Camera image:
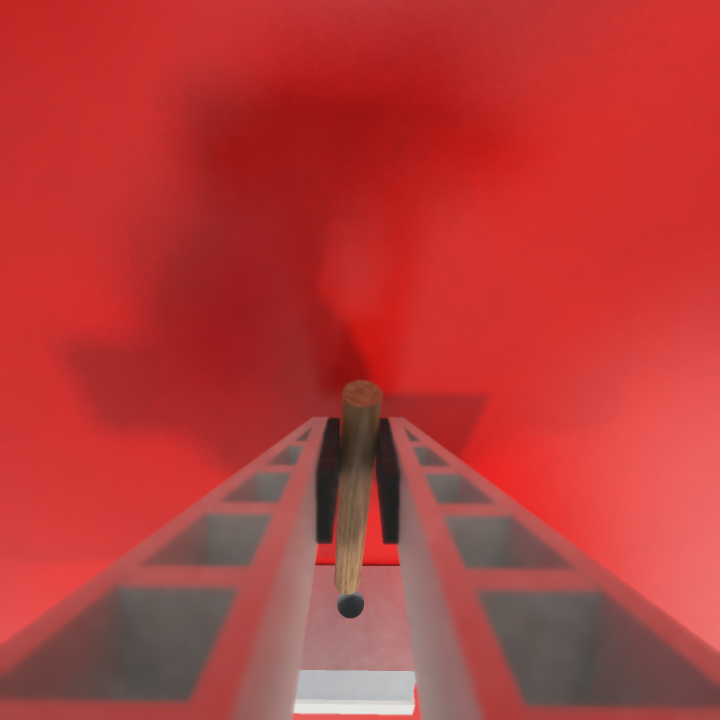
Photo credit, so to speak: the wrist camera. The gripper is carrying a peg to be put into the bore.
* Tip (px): [347, 581]
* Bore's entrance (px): [350, 603]
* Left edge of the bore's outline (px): [336, 603]
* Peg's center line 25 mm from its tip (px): [351, 532]
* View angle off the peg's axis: 25 degrees
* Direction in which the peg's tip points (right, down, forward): [-0.05, 0.80, 0.59]
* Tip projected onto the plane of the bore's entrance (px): [347, 602]
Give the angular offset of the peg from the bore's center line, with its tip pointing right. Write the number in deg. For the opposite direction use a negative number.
-3
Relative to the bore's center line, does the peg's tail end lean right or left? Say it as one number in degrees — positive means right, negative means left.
+3
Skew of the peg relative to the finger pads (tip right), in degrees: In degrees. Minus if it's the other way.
-3
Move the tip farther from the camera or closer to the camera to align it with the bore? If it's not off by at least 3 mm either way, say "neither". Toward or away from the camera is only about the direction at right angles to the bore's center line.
neither
